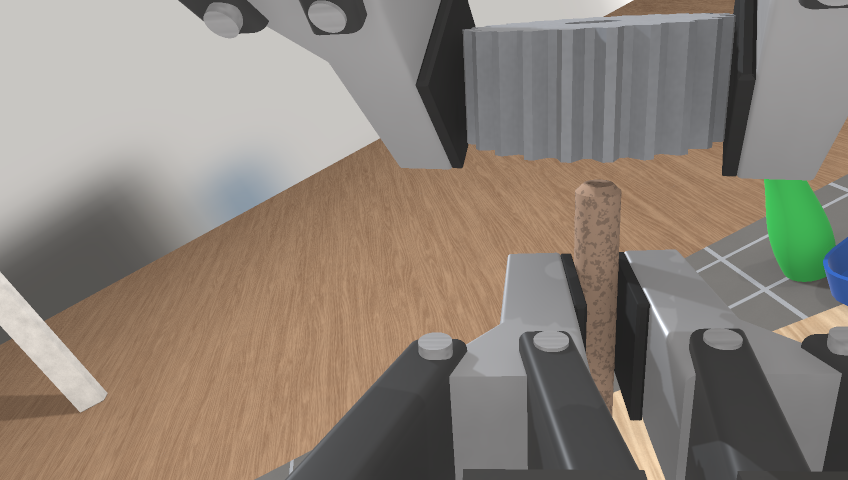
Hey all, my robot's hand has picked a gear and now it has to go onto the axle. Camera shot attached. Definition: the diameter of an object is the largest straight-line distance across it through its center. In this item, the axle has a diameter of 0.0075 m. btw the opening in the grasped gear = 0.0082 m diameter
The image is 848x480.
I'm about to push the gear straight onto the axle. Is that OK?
No. Move the gear 1.4 mm right and 4.0 mm to the far side. Then push it straight on.
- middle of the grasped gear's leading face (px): [590, 133]
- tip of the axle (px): [598, 183]
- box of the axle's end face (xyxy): [583, 179, 613, 187]
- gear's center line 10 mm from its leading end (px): [592, 67]
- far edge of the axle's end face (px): [598, 179]
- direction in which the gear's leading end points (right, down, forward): [0.06, 0.94, 0.34]
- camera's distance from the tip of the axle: 11.2 cm
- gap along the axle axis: 9.1 mm
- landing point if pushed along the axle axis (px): [589, 190]
